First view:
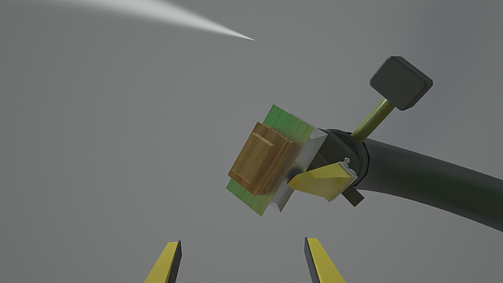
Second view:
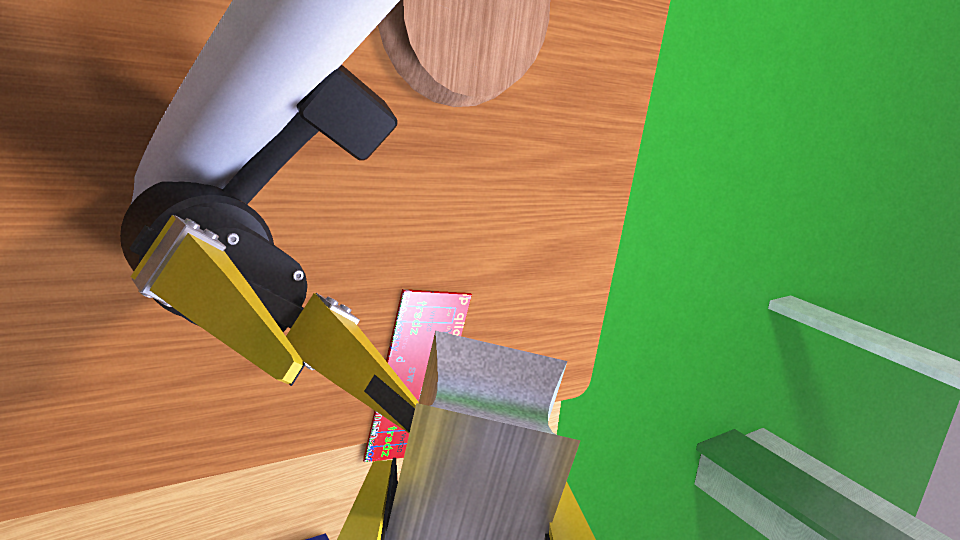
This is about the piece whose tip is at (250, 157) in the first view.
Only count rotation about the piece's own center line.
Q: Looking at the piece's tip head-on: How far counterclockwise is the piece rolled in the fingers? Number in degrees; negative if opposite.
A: 14
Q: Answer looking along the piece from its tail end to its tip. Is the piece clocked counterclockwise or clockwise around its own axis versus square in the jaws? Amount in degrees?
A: 14° clockwise
